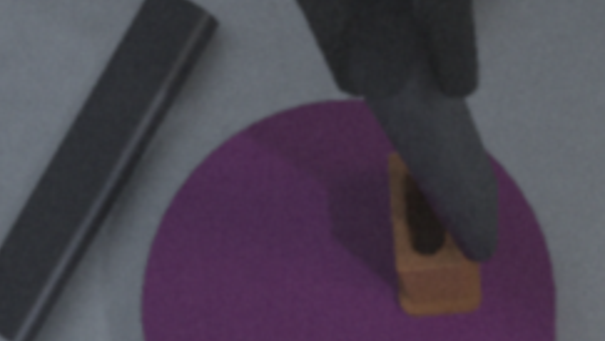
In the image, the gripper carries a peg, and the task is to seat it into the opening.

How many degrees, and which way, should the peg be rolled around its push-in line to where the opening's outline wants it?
6° counterclockwise.
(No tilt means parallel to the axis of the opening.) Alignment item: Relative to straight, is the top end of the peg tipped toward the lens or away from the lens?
The top end is tipped 5° toward the lens.
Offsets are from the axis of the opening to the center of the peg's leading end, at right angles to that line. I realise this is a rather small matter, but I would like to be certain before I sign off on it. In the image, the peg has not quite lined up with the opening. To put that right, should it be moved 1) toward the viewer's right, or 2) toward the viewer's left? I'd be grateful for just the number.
2
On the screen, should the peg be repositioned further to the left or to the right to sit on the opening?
It should be repositioned further to the left.
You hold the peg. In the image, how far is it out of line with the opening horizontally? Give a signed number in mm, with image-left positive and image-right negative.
-8.8 mm
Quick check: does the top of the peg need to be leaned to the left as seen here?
No.
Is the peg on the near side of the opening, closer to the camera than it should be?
Yes
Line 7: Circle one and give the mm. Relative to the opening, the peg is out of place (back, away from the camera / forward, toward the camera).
Forward, toward the camera, 6.3 mm
